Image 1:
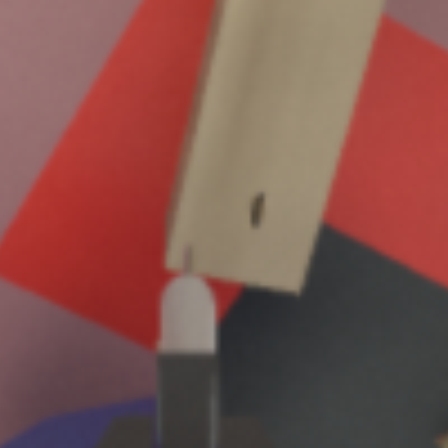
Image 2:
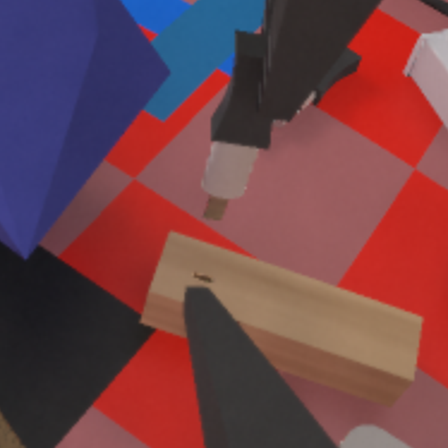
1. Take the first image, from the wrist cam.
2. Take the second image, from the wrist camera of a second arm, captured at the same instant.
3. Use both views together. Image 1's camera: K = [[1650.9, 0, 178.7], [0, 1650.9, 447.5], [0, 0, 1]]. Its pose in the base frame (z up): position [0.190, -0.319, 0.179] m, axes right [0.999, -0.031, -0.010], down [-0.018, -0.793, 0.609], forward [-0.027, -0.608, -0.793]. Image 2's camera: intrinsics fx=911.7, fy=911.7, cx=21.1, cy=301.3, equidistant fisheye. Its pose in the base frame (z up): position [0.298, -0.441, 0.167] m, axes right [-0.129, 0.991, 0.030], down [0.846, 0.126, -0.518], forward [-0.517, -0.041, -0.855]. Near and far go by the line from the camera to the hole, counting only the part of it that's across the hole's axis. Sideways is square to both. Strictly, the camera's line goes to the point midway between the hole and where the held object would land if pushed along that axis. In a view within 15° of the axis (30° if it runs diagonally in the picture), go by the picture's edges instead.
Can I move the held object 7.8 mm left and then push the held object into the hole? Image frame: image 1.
Not yet. That move goes the wrong way. Roll the held object 12° clockwise, as seen from its tail end. Shift the held object 7.8 mm right. Then guide it straight in.
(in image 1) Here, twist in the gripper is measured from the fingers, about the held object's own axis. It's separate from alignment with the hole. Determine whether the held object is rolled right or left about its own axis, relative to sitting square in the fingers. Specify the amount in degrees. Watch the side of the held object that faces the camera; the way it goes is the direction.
Hard to tell from this view: probably between 20° left and 11° right. A closer look or another angle would help.
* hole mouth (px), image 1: [256, 210]
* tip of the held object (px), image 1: [188, 259]
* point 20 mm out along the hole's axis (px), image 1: [262, 305]
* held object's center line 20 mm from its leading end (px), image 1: [187, 363]
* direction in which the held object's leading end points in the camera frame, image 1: [0.01, -0.61, 0.79]
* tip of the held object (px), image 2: [212, 218]
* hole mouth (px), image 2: [203, 277]
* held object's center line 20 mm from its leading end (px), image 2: [233, 153]
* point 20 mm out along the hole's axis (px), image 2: [223, 219]
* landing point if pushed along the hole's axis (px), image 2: [202, 246]
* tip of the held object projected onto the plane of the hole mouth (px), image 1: [189, 214]
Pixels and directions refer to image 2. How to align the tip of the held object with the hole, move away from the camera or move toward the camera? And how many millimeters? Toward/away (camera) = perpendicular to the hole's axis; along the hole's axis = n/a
7.5 mm toward
